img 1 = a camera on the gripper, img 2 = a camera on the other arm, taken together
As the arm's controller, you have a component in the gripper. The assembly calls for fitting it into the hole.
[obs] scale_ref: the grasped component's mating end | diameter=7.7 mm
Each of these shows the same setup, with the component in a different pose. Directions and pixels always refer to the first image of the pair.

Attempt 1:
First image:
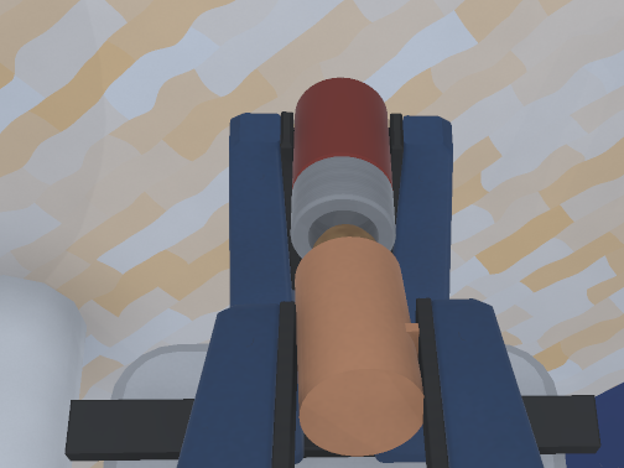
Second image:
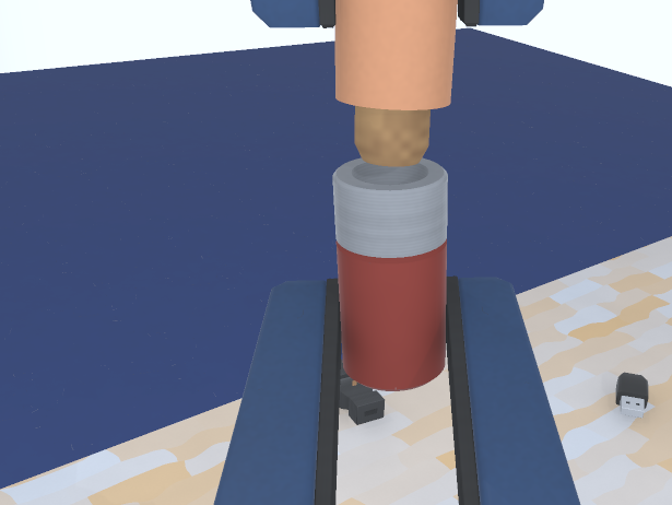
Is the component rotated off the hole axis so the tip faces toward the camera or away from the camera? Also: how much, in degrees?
Away, 5°
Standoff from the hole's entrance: 1 mm

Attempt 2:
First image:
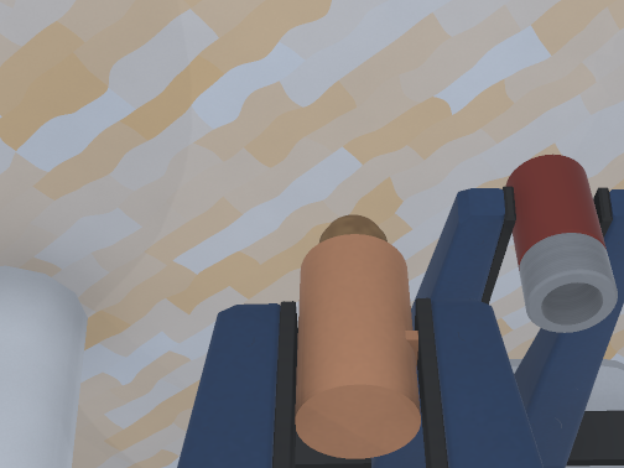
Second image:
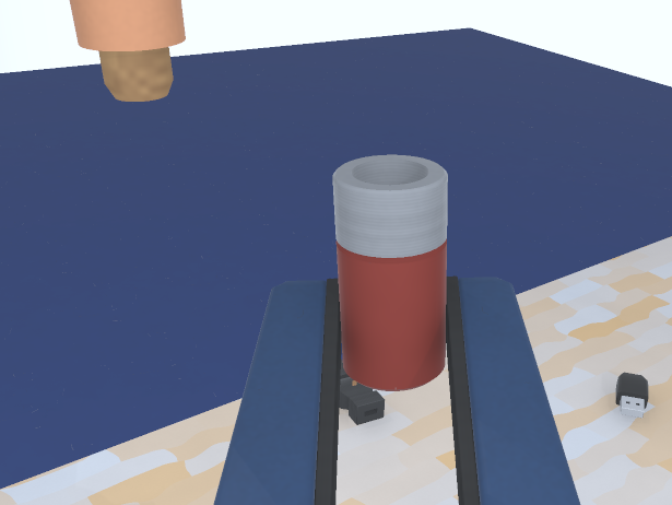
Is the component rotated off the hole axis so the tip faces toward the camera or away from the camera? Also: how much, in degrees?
0°
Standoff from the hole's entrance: 4 mm
